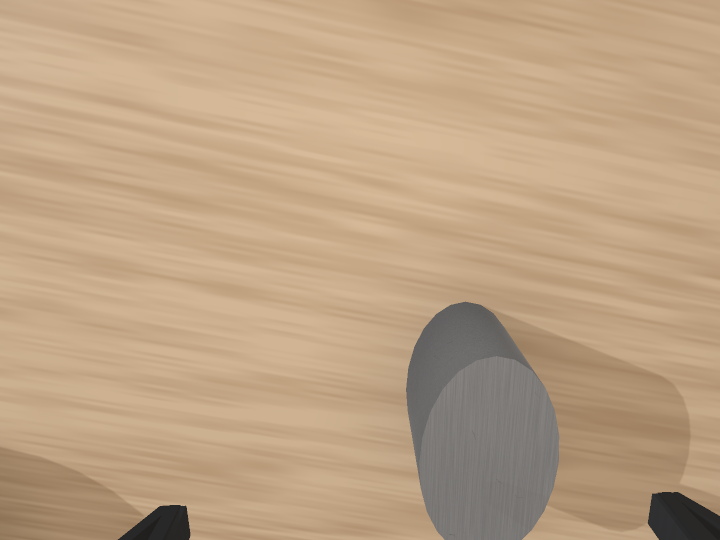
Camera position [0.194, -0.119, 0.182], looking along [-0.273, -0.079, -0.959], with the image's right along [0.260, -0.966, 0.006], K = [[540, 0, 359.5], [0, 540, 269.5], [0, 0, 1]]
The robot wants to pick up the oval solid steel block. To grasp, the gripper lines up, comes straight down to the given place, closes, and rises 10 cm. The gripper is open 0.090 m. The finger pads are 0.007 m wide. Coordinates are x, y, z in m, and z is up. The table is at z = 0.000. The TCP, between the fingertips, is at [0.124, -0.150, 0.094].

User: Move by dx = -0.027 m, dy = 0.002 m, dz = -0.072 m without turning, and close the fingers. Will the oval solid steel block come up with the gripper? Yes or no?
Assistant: No
